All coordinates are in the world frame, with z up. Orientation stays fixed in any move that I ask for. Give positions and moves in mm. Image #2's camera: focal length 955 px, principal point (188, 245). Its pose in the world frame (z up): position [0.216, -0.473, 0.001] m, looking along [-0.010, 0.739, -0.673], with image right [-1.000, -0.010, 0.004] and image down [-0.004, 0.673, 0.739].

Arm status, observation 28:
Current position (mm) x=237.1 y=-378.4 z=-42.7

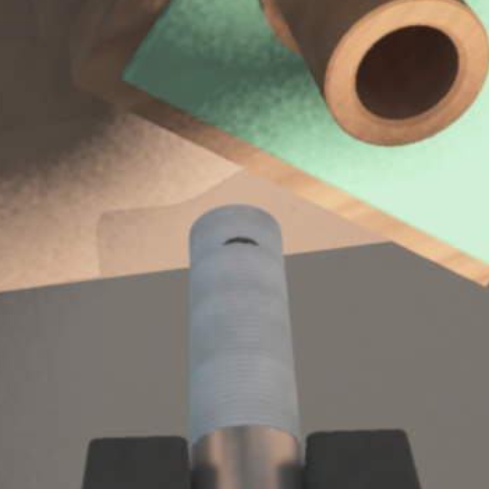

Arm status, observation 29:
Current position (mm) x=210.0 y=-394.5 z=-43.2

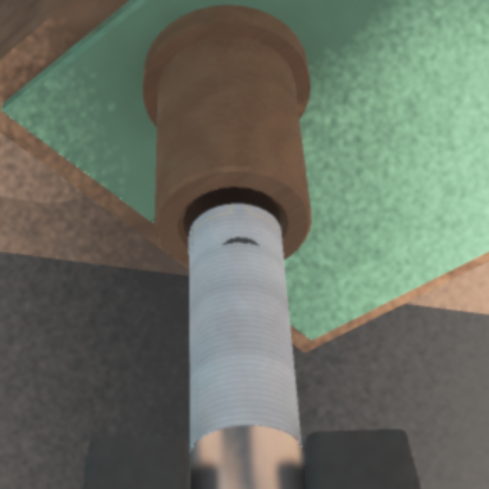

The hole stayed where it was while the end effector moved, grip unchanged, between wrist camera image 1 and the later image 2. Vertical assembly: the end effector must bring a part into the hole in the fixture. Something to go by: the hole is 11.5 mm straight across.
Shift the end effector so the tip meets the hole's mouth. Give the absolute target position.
x=210.2 y=-394.3 z=-44.6
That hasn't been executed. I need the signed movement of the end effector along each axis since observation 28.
x=-27.1 y=-16.1 z=-0.5
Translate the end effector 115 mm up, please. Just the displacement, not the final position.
x=0.0 y=0.0 z=115.0
